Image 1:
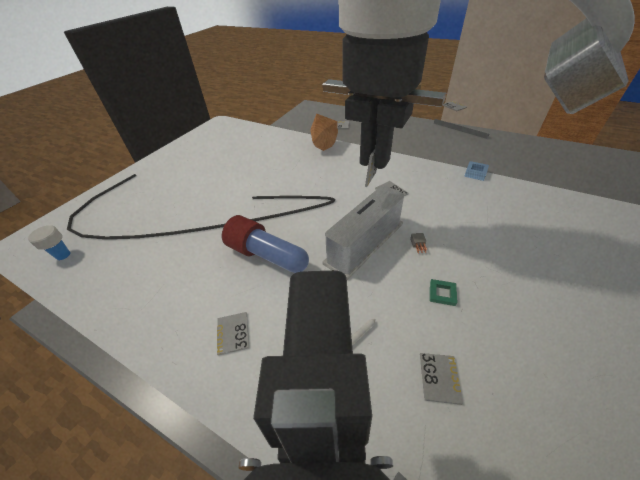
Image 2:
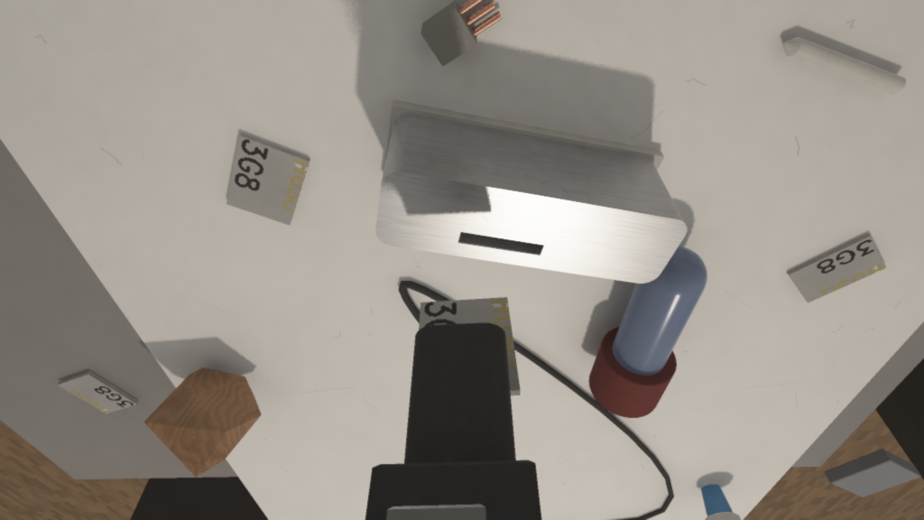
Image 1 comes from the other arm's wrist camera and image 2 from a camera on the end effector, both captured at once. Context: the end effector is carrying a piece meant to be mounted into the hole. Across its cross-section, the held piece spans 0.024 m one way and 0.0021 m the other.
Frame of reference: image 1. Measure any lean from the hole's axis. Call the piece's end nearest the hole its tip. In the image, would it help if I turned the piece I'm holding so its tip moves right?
Yes
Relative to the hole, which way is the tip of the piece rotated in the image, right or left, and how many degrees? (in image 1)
Left, 5 degrees
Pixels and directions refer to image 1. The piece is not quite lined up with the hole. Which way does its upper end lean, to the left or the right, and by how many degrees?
To the right, 5°
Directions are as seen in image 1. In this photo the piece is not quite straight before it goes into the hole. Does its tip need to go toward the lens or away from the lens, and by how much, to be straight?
Toward the lens, 3°
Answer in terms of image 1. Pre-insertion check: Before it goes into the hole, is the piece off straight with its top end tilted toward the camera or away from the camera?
Its top end is tilted 3° toward the camera.
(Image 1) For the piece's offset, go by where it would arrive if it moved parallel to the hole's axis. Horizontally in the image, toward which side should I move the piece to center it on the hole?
The left.
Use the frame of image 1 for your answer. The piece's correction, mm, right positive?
-1.9 mm
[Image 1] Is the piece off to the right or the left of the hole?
It's off to the right.
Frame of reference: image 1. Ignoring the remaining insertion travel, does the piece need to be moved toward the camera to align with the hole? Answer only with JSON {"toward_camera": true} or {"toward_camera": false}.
{"toward_camera": true}
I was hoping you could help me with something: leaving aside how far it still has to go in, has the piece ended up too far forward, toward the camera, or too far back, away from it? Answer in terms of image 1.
back
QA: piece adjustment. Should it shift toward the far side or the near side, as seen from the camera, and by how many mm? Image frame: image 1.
Near side, 11.6 mm
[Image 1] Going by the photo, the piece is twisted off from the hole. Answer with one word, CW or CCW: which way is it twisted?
CCW
